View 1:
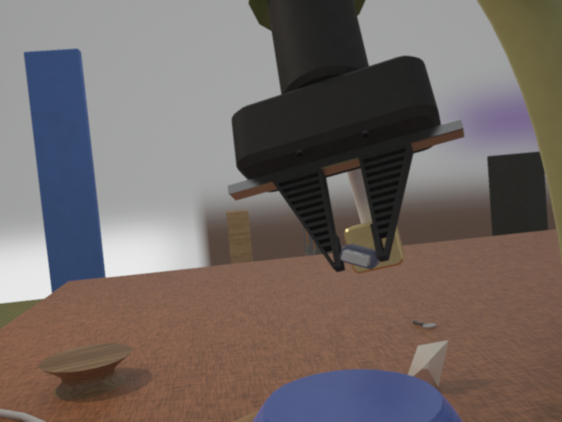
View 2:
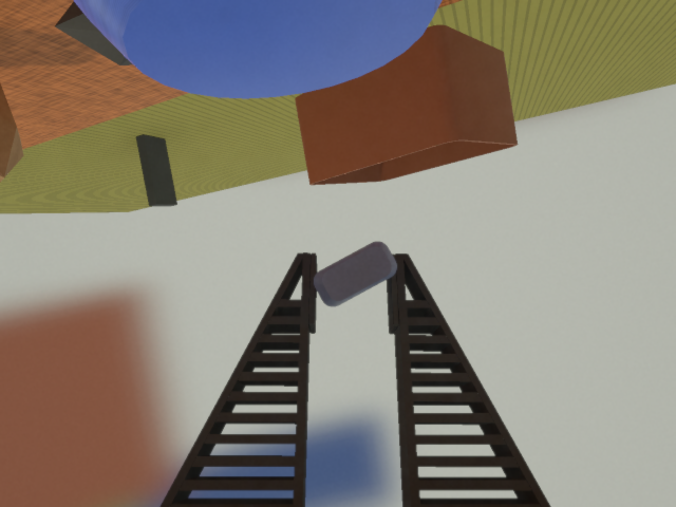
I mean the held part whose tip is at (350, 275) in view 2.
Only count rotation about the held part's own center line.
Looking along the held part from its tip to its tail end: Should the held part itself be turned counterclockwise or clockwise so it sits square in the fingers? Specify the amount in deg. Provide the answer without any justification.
Counterclockwise, 28.8°
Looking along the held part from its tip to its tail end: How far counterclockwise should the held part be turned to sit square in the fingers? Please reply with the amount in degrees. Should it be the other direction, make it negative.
28.8
